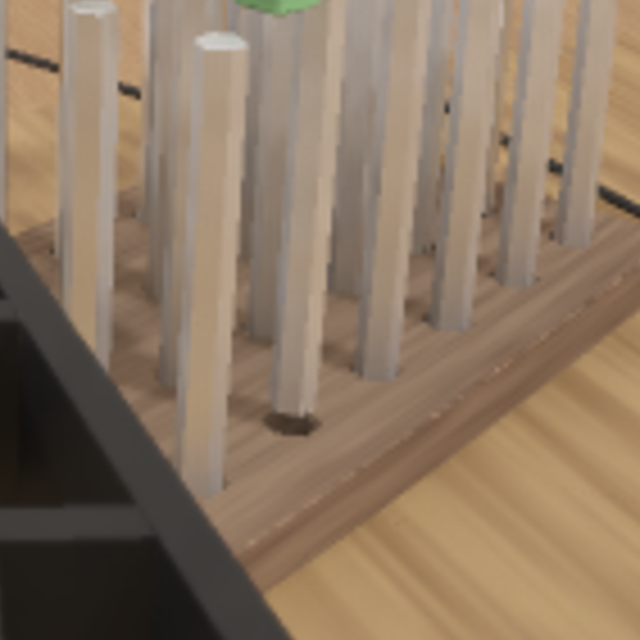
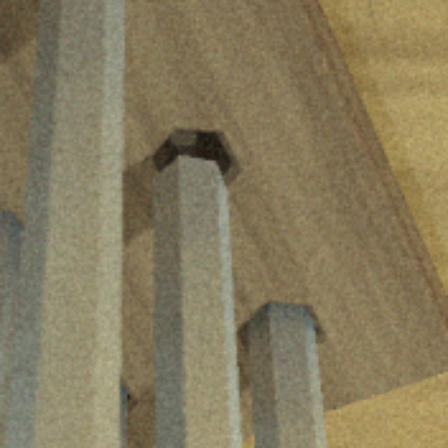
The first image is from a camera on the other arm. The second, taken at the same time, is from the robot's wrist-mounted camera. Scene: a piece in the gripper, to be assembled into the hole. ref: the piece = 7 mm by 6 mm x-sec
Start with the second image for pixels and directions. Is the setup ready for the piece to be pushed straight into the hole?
Not yet. Twist the piece 6° anticlockwise, as seen from its rear end. Then slide it straight in.
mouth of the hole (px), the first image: [291, 421]
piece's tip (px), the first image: [291, 406]
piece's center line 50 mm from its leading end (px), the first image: [316, 85]
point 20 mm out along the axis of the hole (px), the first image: [302, 300]
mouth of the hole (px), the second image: [191, 166]
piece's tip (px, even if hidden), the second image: [190, 182]
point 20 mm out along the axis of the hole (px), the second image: [196, 304]
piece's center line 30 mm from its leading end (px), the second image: [197, 405]
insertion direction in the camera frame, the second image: [0.00, -0.73, 0.69]
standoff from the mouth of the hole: 2.4 mm
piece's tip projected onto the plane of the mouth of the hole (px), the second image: [189, 167]
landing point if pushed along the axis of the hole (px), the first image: [290, 421]
